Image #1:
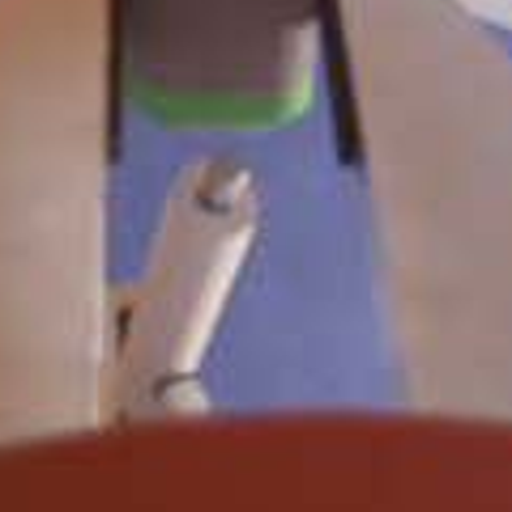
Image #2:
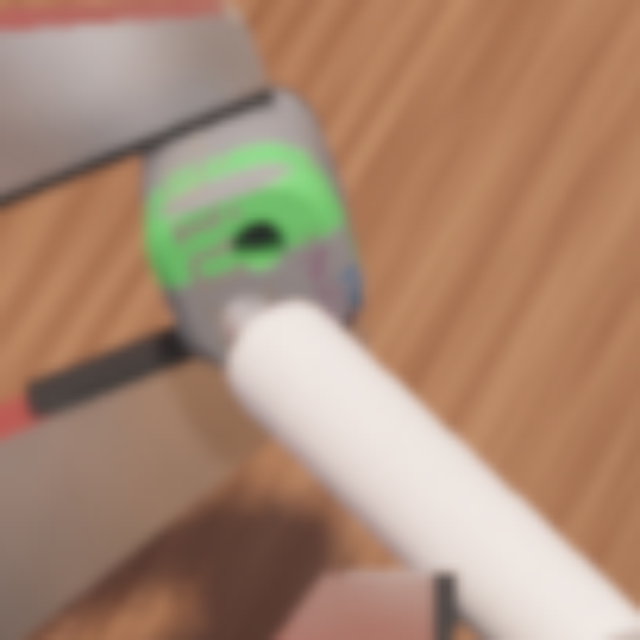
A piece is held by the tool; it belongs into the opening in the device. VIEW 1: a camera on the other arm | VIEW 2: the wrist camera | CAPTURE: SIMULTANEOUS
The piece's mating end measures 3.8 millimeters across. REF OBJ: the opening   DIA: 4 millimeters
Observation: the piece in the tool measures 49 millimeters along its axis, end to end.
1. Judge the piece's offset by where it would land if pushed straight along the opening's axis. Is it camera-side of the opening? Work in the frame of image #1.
Yes.
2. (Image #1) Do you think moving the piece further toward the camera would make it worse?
Yes
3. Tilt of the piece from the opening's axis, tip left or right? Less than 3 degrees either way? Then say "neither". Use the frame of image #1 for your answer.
Right
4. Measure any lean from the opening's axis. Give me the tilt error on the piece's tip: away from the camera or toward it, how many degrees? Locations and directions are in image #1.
Toward the camera, 21.4°
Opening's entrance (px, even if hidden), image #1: (242, 83)
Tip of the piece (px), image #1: (226, 165)
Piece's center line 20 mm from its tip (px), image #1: (189, 268)
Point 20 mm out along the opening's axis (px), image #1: (235, 255)
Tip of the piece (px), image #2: (242, 319)
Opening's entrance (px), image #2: (259, 245)
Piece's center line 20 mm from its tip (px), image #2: (378, 451)
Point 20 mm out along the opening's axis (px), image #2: (279, 380)
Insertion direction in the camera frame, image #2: [-0.11, -0.53, 0.84]
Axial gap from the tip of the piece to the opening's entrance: 7.6 mm
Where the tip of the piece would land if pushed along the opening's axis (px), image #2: (236, 270)
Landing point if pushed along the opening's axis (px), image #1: (229, 97)
